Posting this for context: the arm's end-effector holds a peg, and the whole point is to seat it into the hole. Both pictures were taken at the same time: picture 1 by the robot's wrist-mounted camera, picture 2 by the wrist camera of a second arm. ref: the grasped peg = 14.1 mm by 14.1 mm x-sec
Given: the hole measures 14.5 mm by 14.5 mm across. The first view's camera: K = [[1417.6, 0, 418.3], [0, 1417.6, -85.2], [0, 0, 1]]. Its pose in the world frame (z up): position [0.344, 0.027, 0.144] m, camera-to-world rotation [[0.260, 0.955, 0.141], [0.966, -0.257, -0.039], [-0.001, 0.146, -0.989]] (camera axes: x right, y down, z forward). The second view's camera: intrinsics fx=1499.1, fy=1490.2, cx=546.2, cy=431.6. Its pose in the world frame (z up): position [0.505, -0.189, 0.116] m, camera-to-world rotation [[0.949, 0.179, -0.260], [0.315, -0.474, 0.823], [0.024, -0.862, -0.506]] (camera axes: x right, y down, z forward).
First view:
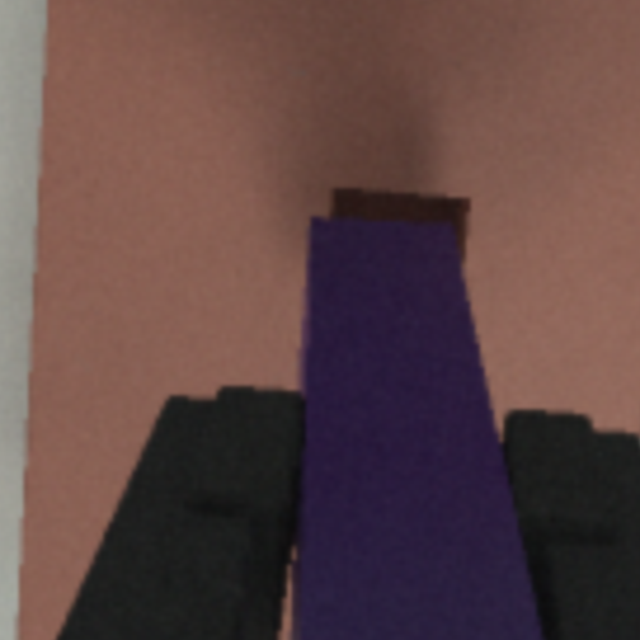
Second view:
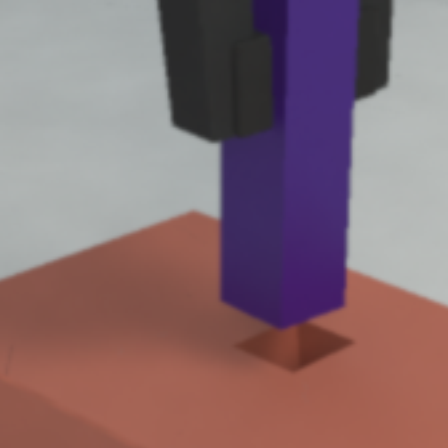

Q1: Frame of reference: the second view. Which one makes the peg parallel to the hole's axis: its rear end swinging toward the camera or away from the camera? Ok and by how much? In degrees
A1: toward, 1 degree
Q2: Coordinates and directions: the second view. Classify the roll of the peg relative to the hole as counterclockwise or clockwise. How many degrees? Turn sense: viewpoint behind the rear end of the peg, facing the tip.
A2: 0 degrees
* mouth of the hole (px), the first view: [395, 258]
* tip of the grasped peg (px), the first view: [375, 287]
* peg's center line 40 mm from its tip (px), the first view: [396, 540]
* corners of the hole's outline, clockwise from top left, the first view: [332, 187], [470, 198], [458, 329], [321, 318]
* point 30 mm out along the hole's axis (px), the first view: [389, 396]
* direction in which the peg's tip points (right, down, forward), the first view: [-0.07, -0.20, 0.98]
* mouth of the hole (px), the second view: [294, 344]
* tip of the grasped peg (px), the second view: [283, 304]
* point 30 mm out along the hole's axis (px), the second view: [283, 173]
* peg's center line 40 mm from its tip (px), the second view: [288, 61]
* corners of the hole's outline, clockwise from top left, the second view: [232, 345], [296, 317], [357, 342], [293, 372]
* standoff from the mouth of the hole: 8.0 mm
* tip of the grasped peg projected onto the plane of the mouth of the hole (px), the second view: [286, 347]
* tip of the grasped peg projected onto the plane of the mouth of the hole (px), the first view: [378, 256]
